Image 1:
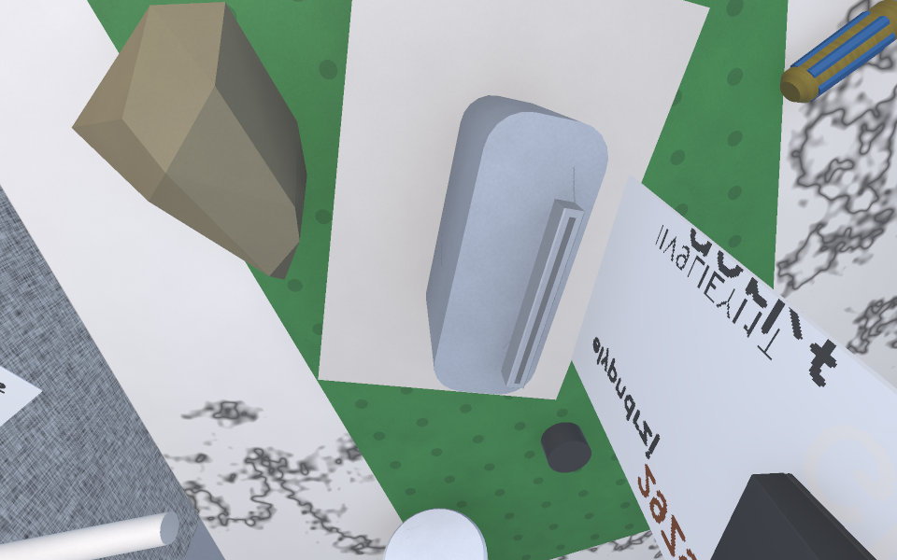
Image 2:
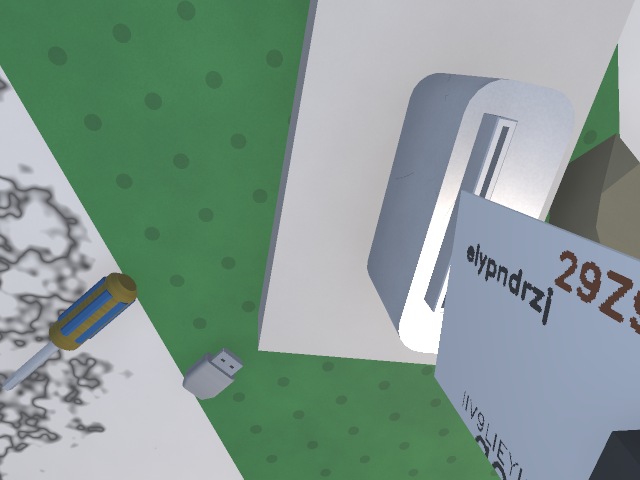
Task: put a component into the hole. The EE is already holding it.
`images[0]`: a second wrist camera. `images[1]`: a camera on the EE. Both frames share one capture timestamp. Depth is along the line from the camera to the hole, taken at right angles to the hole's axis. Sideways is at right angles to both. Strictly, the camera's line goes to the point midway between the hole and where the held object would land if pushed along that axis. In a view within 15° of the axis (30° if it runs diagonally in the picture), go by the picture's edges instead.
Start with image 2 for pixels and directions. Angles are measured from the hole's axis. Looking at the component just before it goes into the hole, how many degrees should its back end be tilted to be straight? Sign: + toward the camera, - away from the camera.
-4°
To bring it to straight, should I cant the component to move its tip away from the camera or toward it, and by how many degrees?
Tip toward the camera, 4°
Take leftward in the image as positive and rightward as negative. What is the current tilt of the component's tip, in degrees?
5°
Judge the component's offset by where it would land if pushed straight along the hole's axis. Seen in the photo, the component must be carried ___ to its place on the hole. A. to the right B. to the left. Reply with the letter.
A
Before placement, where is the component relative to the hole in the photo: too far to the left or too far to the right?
It's too far to the left.
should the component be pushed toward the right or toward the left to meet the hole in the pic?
toward the right
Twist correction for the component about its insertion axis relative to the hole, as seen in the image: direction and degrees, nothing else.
clockwise 7°
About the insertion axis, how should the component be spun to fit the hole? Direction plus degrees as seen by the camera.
CW 7°
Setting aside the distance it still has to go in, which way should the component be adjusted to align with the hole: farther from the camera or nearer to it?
Nearer
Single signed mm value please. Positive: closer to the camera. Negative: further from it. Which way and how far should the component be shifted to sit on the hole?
3
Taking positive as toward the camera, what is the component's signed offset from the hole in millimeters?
-3 mm
